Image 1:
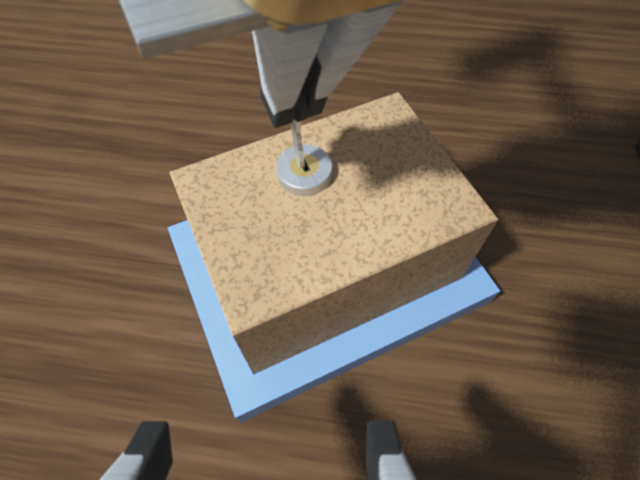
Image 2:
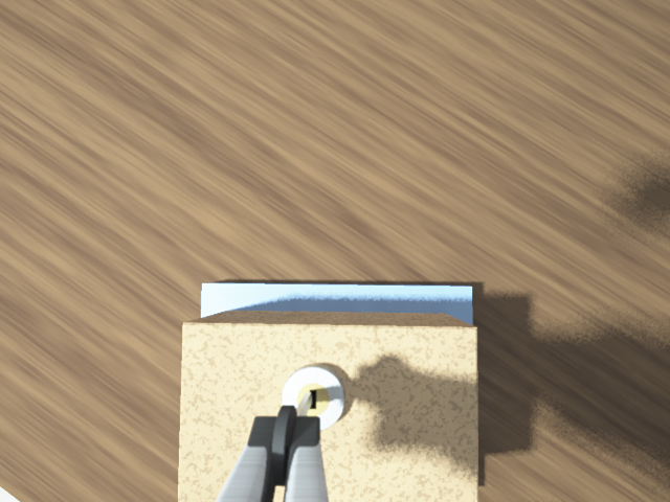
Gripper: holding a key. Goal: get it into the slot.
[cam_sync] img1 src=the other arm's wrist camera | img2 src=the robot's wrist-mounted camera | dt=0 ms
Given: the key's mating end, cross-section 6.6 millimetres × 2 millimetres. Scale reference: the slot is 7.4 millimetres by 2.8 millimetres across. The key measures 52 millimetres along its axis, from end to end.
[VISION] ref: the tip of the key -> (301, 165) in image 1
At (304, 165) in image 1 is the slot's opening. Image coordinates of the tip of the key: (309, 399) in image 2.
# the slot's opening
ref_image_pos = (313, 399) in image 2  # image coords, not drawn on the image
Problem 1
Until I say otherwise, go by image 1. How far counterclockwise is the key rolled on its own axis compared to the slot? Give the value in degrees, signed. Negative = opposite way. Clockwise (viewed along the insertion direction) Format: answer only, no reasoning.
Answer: 1
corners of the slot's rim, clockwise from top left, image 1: (297, 160), (303, 158), (310, 170), (304, 172)
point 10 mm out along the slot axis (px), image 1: (303, 149)
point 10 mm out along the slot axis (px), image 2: (310, 407)
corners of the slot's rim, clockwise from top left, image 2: (309, 389), (316, 389), (316, 409), (309, 409)
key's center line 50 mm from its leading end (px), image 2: (279, 457)
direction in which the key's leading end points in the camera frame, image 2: [0.09, 0.05, 0.99]
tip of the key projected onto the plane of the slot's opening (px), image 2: (309, 399)
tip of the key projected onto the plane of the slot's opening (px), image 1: (301, 166)
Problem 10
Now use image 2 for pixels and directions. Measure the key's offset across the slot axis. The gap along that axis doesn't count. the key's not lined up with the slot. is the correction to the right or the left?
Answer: to the right
